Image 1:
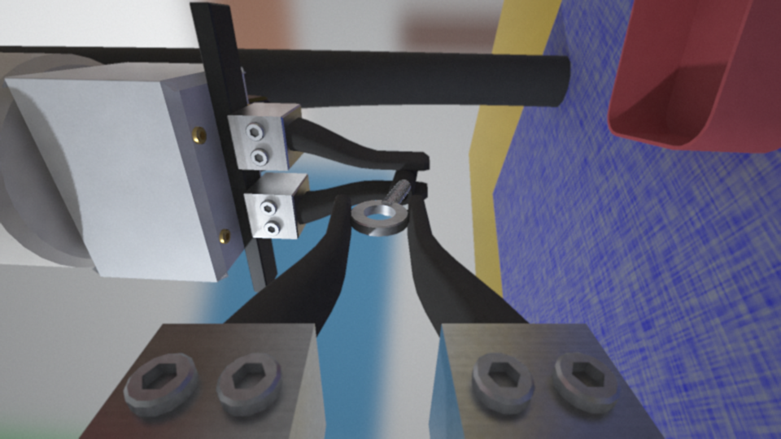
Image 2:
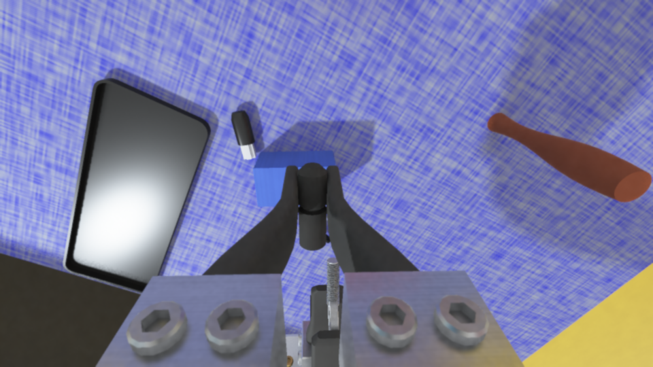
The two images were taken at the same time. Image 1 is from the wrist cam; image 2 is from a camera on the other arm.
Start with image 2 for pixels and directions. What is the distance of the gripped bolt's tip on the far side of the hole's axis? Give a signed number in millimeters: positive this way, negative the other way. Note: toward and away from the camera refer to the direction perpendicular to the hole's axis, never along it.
2.0

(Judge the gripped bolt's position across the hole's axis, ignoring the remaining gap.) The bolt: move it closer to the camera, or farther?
Closer

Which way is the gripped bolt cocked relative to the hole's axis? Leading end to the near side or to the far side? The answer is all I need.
Far side
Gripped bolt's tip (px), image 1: (404,185)
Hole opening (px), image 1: (400,194)
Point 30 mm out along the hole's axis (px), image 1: (386,248)
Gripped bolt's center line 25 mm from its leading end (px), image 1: (370,227)
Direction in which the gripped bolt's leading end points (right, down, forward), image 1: [0.33, -0.44, 0.83]
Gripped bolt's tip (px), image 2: (333,260)
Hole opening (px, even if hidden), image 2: (312,243)
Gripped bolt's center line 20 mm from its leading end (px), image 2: (333,317)
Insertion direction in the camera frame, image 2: [0.02, -0.91, -0.41]
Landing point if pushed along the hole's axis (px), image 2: (333,239)
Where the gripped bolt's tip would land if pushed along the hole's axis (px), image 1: (406,176)
